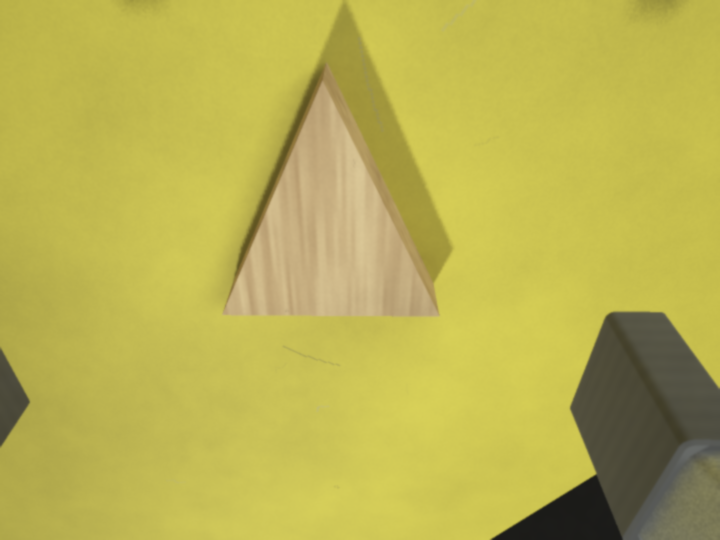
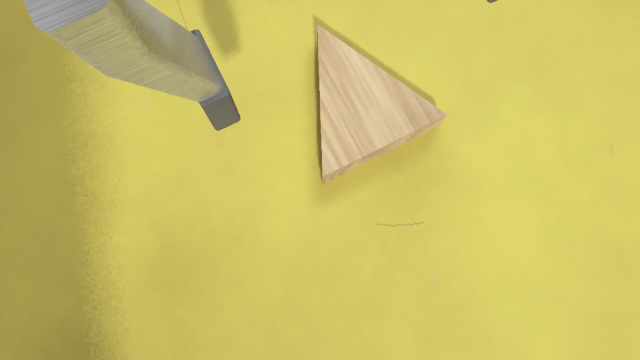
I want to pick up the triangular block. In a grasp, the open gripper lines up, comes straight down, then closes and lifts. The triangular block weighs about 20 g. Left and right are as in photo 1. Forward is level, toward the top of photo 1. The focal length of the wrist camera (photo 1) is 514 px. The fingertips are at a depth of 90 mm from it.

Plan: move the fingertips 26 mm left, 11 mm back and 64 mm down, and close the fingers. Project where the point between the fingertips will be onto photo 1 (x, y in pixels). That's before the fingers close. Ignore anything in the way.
(233, 225)

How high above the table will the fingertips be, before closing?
1 mm

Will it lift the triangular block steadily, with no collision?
No

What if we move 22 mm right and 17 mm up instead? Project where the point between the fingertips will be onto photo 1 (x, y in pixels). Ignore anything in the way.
(436, 441)
